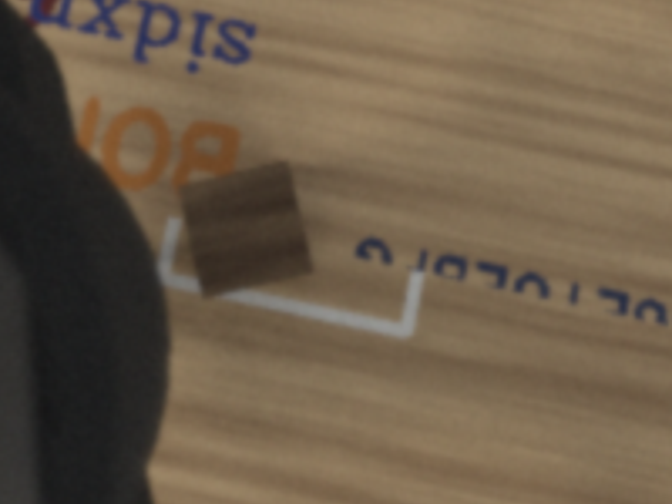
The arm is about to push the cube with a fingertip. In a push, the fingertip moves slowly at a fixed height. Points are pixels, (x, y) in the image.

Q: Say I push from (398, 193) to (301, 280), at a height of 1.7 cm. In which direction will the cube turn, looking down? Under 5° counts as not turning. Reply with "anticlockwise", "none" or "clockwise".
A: clockwise
